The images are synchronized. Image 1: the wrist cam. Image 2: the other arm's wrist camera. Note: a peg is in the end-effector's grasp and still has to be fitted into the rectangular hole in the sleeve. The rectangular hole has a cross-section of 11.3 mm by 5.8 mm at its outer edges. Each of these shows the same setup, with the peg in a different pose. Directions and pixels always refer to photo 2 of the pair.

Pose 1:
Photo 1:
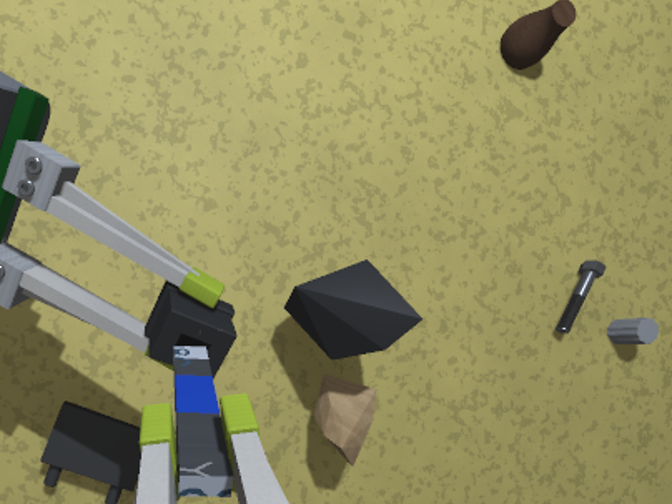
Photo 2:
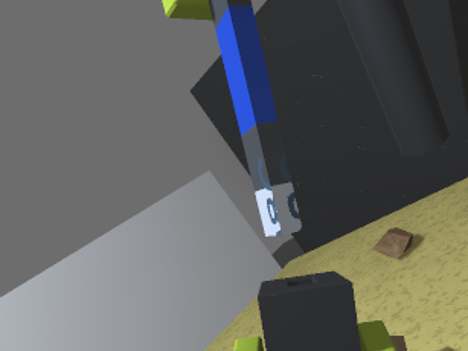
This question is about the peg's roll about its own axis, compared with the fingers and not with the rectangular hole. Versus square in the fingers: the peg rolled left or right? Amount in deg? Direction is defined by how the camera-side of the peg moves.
Left, 10°
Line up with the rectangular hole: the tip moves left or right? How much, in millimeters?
Right, 2.4 mm
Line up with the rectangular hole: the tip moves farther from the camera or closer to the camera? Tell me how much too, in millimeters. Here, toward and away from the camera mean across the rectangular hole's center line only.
Farther, 3.4 mm
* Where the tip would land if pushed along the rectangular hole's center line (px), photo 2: (291, 284)

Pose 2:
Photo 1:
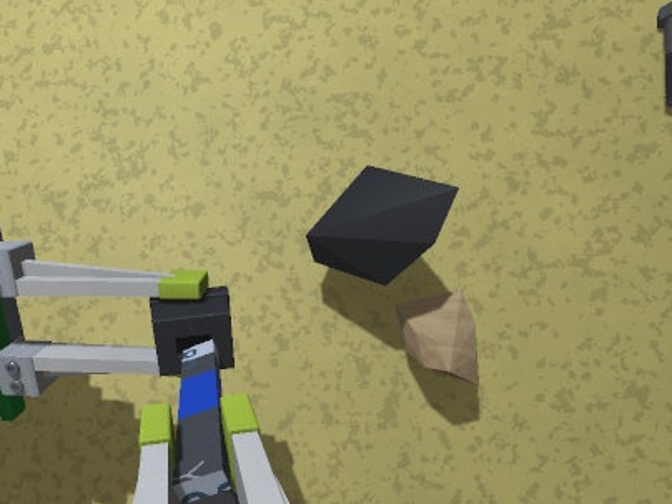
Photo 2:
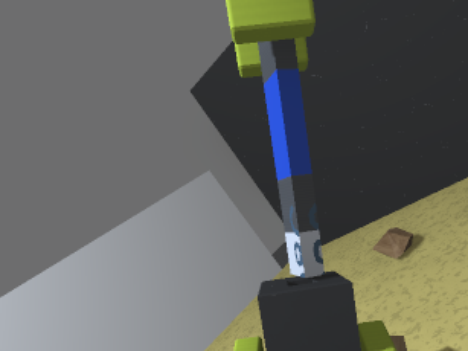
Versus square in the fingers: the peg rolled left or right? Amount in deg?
Right, 16°
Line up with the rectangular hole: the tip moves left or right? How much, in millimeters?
Left, 1.6 mm
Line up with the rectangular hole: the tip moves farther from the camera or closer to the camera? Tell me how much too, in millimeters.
Closer, 1.9 mm
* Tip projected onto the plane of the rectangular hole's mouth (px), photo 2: (307, 279)

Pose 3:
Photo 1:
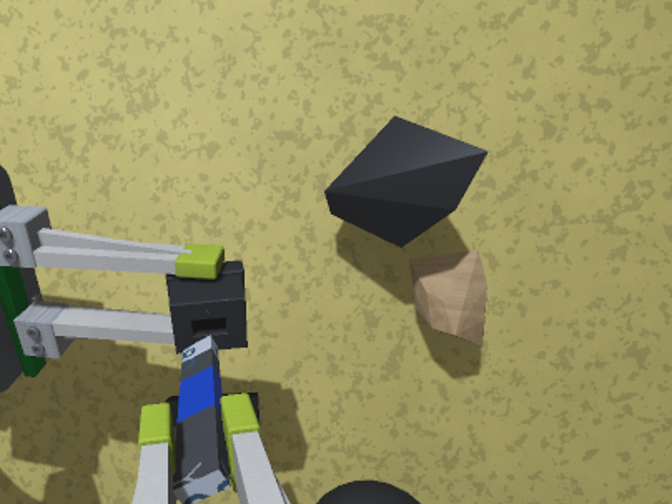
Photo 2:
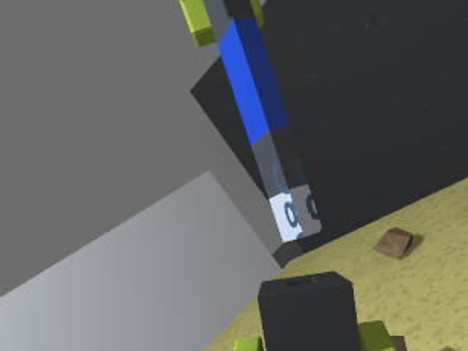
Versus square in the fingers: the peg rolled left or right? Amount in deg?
Right, 24°
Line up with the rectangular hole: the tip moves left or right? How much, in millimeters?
Left, 1.7 mm
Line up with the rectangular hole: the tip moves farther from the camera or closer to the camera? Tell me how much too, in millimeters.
Farther, 3.5 mm
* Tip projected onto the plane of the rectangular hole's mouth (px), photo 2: (308, 281)
